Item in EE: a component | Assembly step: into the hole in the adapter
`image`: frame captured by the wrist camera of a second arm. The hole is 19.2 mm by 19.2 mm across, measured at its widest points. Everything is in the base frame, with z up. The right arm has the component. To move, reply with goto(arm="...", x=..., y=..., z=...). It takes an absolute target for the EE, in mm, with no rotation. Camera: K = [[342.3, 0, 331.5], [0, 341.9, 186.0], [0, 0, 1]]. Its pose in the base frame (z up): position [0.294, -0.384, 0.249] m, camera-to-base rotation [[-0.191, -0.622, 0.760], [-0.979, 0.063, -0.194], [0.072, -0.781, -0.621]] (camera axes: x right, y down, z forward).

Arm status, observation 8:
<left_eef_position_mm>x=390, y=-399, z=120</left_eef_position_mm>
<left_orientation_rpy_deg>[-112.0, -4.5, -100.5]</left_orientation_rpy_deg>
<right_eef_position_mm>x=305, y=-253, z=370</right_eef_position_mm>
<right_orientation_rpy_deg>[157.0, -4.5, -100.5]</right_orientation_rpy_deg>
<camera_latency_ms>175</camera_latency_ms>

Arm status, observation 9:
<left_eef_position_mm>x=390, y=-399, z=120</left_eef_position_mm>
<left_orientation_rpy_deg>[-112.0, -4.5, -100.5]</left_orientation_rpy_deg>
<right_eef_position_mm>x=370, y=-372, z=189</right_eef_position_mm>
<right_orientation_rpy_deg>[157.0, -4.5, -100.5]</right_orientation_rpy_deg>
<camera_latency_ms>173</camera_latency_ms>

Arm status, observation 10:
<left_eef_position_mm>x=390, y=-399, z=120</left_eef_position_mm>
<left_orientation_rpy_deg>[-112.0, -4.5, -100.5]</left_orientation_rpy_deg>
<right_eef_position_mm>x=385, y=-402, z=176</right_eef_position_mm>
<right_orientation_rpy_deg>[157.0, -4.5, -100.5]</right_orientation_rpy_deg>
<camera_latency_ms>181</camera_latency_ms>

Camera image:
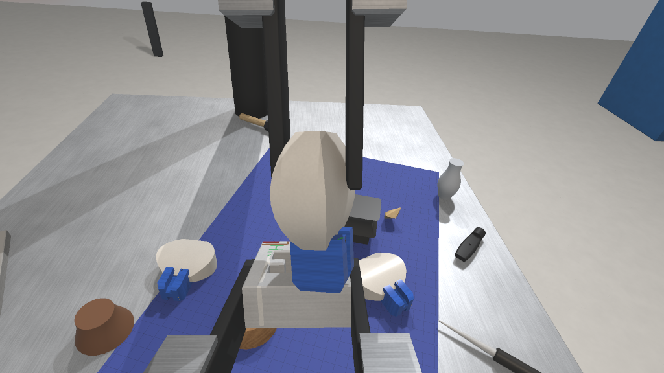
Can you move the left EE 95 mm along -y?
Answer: goto(arm="left", x=390, y=-494, z=120)

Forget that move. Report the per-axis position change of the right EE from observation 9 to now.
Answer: x=15, y=-30, z=-13
